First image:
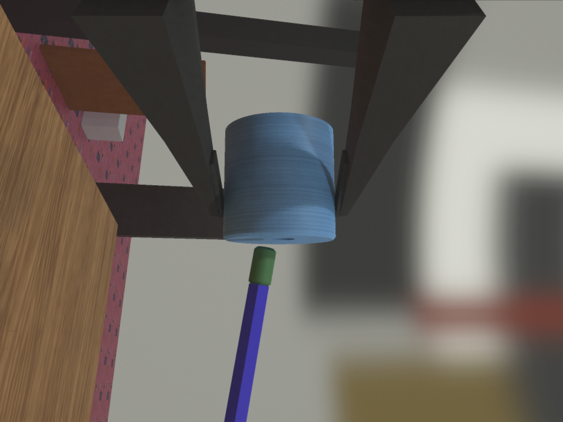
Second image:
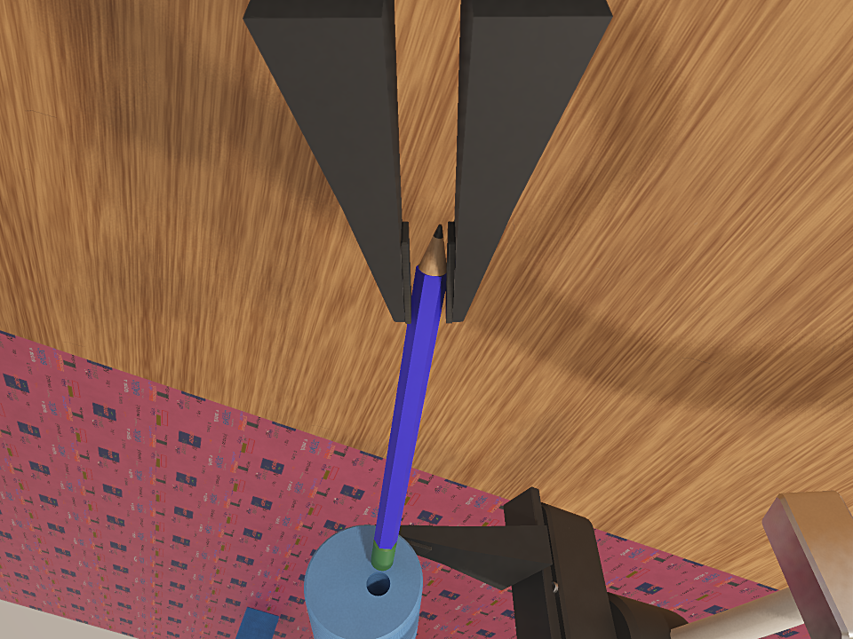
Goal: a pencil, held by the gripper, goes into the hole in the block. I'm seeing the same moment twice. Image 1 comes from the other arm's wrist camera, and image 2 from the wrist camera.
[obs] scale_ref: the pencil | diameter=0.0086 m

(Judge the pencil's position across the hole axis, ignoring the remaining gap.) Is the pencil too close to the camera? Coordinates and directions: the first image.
Yes.
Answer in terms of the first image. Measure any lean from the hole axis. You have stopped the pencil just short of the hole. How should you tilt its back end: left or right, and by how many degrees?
Right, 9.5°
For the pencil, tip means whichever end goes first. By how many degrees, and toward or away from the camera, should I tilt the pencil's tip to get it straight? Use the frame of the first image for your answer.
5.1 degrees, toward the camera.
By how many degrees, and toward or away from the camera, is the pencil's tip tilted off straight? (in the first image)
5.1 degrees, away from the camera.
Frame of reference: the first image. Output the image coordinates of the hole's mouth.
x=283, y=239
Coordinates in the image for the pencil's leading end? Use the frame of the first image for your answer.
x=265, y=248
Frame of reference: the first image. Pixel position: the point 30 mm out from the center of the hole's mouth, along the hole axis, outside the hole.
x=283, y=318
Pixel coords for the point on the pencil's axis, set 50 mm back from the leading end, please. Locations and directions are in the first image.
x=241, y=386
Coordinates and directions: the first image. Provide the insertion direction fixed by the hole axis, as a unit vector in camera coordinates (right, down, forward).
[0.00, -0.99, 0.15]
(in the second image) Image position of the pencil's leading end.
x=381, y=562
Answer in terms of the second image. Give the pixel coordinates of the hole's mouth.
x=378, y=583
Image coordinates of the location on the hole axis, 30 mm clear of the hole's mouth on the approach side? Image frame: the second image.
x=378, y=549
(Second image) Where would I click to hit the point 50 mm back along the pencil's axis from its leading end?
x=396, y=475
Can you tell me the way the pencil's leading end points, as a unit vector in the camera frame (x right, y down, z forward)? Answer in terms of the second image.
[-0.14, 0.80, 0.58]
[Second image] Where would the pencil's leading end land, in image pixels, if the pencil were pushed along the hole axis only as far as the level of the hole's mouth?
x=381, y=565
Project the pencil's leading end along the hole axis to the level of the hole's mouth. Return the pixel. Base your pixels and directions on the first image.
x=265, y=238
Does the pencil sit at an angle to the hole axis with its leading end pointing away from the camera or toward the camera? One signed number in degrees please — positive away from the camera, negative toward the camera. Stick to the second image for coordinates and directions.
-9.2
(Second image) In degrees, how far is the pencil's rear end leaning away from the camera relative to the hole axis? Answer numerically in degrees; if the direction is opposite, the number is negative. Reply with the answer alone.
+9.2
